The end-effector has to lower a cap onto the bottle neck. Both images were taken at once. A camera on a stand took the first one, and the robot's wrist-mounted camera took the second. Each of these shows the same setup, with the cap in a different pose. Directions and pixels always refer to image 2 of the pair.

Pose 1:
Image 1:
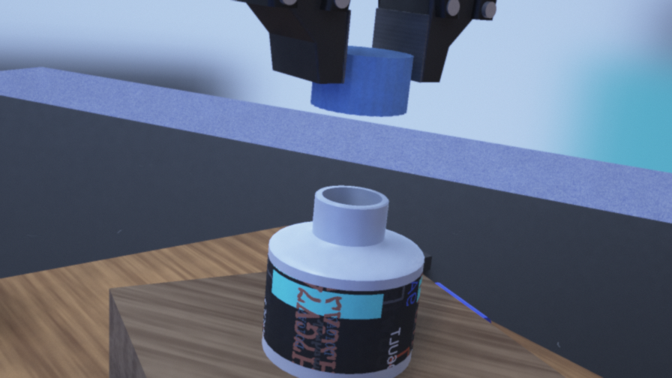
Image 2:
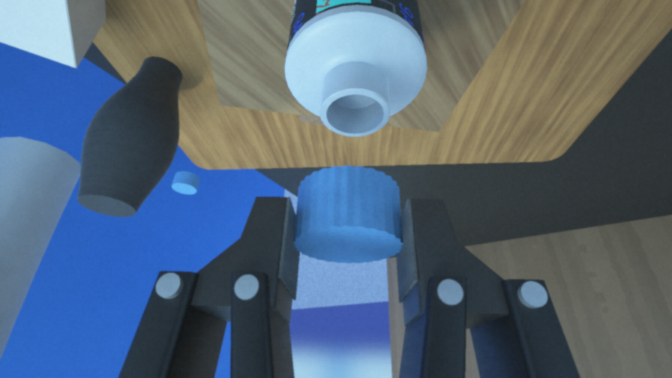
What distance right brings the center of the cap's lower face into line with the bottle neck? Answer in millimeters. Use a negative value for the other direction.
2
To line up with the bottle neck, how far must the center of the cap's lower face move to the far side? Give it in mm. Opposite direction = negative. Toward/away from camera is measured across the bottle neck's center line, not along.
-1
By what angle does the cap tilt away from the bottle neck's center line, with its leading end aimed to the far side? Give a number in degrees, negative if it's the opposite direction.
0
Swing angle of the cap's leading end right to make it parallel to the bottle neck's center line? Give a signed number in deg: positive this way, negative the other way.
0
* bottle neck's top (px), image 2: [354, 115]

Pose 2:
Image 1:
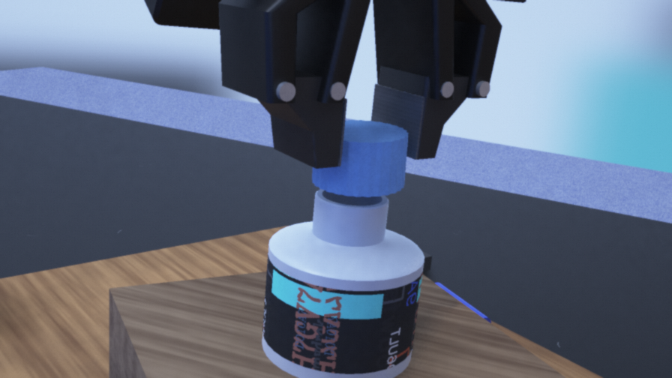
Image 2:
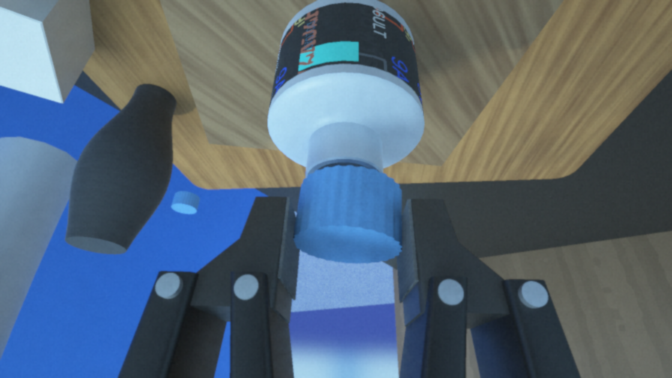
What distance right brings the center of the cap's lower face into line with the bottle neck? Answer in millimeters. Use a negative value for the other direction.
-2
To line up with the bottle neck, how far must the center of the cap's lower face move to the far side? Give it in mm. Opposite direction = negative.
0
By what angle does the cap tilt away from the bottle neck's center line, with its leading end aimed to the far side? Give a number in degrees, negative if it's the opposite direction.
0
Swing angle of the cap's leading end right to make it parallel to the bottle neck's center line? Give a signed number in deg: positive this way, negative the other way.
-3
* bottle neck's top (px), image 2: [344, 180]

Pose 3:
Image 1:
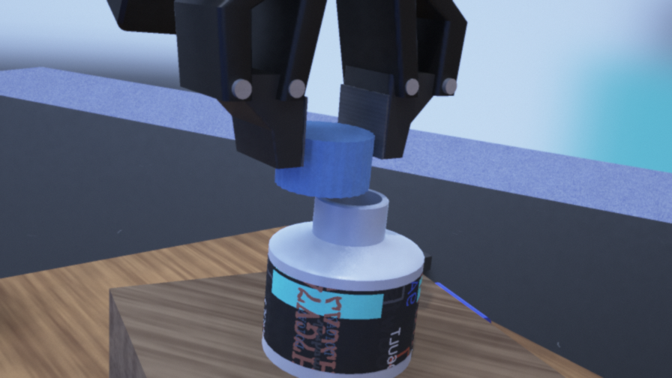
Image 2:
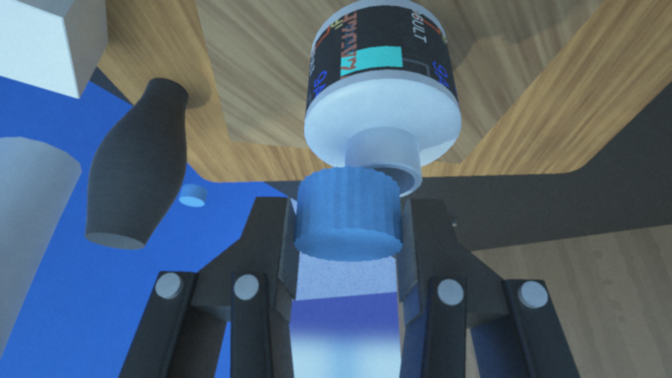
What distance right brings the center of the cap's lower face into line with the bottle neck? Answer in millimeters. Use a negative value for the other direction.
9
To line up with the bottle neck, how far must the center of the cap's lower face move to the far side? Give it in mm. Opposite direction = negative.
3
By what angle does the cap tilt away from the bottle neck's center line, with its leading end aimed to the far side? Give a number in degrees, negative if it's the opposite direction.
0
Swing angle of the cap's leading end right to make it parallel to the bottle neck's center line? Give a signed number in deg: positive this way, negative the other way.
0
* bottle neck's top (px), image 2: [382, 183]
